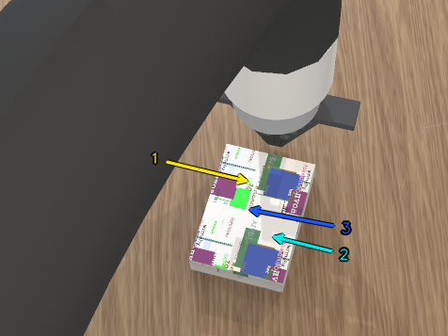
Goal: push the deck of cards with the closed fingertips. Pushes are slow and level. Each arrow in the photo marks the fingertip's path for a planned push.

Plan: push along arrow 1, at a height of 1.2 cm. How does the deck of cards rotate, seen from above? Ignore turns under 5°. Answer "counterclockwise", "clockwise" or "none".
clockwise
